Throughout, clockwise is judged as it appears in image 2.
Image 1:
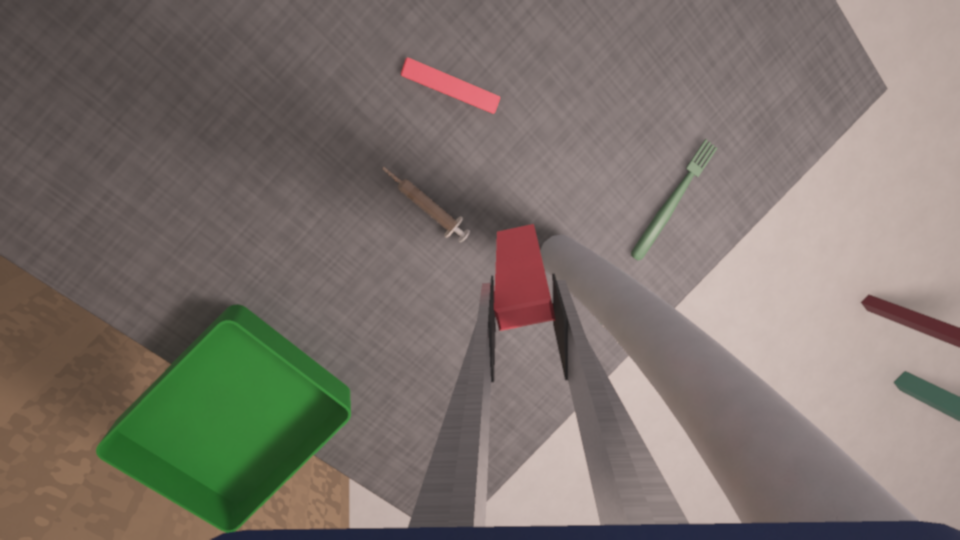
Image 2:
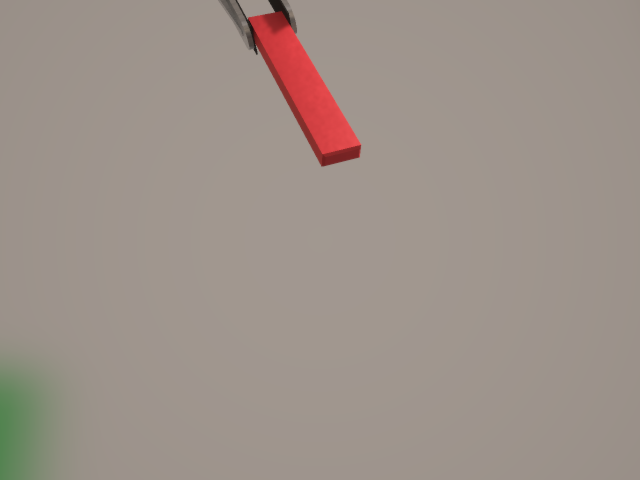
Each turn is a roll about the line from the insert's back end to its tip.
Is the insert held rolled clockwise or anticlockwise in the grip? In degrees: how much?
clockwise, 10°

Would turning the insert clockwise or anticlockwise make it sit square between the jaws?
anticlockwise
